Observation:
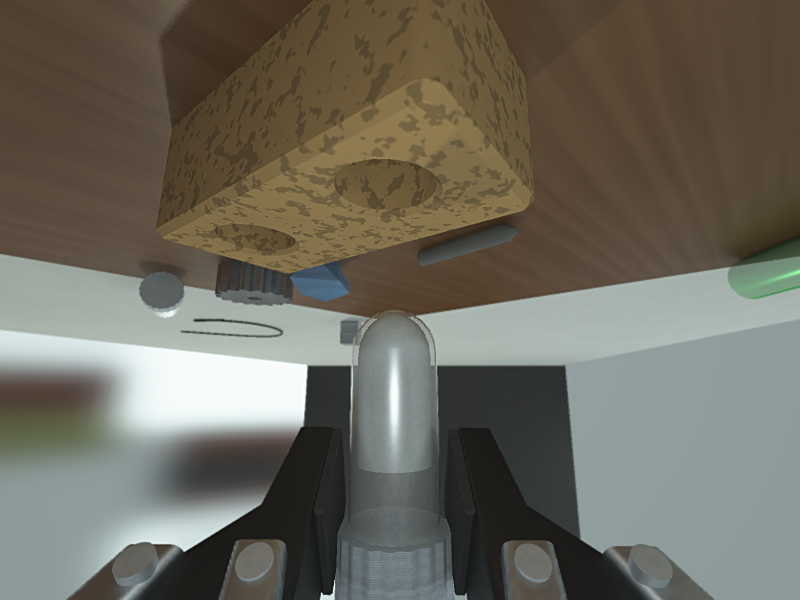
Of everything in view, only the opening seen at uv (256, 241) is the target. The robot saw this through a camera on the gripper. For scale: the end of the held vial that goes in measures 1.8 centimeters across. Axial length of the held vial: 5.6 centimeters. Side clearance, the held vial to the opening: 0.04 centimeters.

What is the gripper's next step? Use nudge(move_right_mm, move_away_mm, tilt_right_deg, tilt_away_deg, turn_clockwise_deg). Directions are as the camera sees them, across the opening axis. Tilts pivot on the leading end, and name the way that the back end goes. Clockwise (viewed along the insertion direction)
nudge(-32.2, 14.5, -1, -1, 0)
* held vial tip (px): (394, 311)
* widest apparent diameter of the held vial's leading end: 16 px
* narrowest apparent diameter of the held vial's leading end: 3 px
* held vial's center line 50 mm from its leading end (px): (394, 568)
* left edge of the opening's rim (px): (215, 238)
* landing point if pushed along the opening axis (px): (395, 231)
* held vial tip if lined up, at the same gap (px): (248, 315)
